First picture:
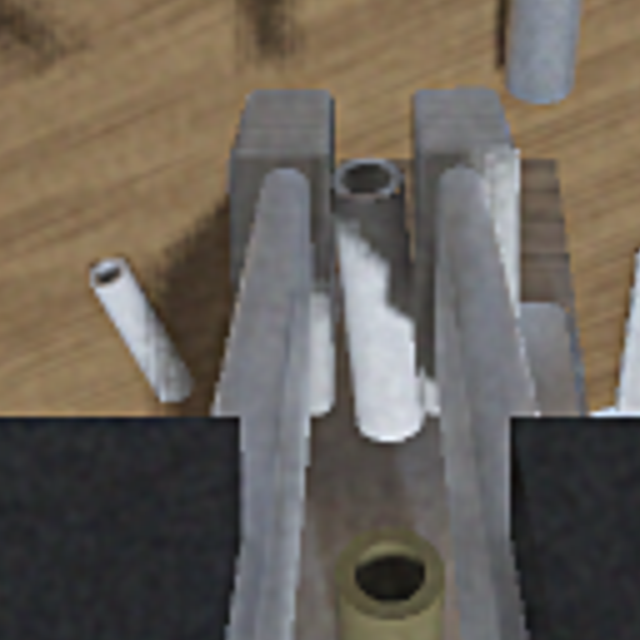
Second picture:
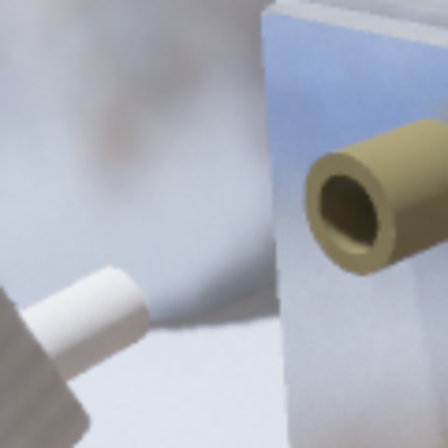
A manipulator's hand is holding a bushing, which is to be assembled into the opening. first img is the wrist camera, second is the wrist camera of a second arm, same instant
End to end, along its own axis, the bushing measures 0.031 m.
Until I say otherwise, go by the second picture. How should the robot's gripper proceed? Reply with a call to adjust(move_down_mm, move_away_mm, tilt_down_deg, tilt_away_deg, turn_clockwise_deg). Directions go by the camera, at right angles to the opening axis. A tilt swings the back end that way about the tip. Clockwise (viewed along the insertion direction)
adjust(0.2, 0.1, -6, 1, 0)
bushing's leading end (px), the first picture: [390, 416]
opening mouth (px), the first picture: [389, 572]
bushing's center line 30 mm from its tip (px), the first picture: [367, 184]
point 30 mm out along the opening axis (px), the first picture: [390, 397]
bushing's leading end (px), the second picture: [122, 304]
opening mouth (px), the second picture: [348, 214]
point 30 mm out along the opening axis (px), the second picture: [96, 317]
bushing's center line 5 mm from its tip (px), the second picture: [77, 329]
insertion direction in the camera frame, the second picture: [0.73, -0.25, 0.64]
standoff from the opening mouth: 27.3 mm
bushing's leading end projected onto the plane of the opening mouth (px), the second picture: [347, 212]
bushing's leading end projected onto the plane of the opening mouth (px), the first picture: [389, 573]
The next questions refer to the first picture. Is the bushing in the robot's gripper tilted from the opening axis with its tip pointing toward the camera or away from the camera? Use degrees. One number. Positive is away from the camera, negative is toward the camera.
-4
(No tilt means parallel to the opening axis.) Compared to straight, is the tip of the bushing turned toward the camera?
Yes
